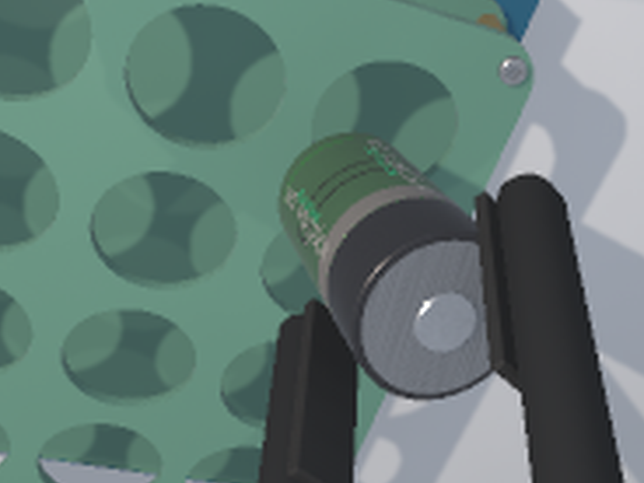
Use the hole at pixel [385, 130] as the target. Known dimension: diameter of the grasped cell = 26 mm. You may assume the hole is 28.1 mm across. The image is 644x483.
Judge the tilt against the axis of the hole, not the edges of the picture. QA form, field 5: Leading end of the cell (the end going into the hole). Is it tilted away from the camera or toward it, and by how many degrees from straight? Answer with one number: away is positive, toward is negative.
10°

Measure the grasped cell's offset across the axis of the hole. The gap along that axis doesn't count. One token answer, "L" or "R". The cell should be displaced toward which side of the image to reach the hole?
R

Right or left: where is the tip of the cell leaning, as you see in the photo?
left

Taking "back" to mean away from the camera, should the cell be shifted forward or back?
forward

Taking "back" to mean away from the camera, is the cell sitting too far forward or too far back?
too far back

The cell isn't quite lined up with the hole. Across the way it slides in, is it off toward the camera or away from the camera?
away
